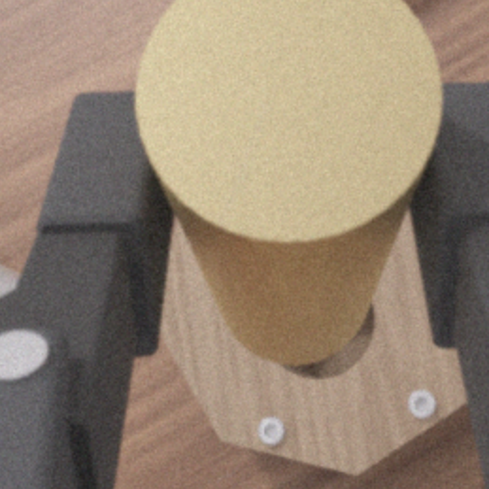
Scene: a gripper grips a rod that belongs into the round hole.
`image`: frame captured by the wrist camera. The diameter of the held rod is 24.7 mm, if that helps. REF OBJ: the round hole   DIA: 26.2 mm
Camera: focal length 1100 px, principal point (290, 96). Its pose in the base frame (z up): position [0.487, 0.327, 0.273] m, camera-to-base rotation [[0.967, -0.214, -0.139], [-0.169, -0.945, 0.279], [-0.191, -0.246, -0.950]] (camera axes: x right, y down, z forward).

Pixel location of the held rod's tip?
(293, 286)
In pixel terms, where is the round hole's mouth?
(317, 319)
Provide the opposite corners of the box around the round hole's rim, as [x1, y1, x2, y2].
[260, 261, 374, 379]
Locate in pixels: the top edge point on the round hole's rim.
(316, 261)
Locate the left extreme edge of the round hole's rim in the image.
(260, 320)
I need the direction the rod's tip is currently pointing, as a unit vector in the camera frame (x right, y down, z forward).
[0.01, 0.33, 0.94]
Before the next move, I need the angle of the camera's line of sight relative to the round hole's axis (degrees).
10 degrees
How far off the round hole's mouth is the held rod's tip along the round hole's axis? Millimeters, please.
Can't tell exactly when looking along the axis: about 59 to 85 mm. A look from the side would settle it.
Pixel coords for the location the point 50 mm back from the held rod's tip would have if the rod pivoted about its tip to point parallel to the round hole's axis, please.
(213, 251)
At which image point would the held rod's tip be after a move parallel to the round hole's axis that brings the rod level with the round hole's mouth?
(356, 313)
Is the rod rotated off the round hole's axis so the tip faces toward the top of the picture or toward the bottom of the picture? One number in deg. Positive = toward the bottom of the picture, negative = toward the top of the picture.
5
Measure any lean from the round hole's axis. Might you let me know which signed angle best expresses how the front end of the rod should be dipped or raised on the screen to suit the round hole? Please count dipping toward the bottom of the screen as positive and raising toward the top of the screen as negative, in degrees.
-5°
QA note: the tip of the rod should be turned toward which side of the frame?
Right
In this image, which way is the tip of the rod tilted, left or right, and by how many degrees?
Left, 11 degrees
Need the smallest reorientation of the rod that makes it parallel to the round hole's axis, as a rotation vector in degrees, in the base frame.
[3, -11, 0]
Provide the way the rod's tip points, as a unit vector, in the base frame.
[-0.20, -0.05, -0.98]
